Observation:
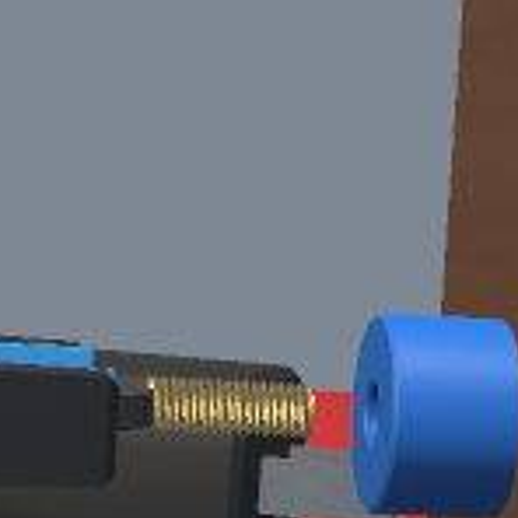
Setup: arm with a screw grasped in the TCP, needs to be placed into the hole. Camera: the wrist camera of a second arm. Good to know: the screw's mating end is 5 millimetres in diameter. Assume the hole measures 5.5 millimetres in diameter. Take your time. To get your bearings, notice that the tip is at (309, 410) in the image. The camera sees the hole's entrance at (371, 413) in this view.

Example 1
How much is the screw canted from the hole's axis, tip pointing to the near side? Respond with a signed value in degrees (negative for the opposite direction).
0.0

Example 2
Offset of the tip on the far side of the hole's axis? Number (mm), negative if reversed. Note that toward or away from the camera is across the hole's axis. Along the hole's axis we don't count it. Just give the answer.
+0.1

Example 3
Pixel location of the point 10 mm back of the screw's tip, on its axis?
(198, 405)

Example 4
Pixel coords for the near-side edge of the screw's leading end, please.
(314, 411)

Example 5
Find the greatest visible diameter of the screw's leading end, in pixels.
54

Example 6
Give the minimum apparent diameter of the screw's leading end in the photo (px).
10

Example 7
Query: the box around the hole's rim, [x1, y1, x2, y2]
[364, 382, 378, 443]

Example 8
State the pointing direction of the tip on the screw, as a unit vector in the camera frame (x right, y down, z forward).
[0.99, 0.06, 0.11]

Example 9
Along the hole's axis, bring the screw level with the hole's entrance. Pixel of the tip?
(371, 414)

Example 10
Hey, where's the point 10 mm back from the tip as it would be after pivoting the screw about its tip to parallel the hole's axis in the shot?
(198, 405)

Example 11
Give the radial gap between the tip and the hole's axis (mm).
0.2
